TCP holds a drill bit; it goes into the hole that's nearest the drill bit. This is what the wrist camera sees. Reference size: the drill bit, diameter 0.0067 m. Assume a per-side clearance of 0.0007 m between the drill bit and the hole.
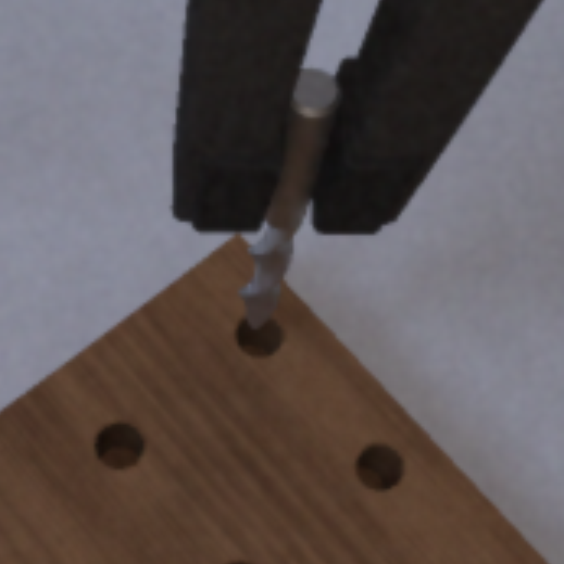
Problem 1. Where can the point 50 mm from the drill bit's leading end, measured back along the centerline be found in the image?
(291, 172)

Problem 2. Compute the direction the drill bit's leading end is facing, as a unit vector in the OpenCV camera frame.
[0.01, 0.51, 0.86]

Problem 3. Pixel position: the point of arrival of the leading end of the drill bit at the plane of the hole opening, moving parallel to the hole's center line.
(248, 332)

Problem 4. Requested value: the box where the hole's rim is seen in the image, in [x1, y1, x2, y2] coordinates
[236, 313, 282, 356]

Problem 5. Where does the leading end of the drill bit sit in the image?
(254, 310)

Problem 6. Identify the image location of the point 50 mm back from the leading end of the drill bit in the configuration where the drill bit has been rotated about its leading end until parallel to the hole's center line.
(291, 172)

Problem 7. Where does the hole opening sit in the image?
(259, 334)

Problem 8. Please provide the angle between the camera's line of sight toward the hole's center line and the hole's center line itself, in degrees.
21°

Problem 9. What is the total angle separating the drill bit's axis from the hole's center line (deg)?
0°

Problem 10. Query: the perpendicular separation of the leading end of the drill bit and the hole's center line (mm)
2.0 mm
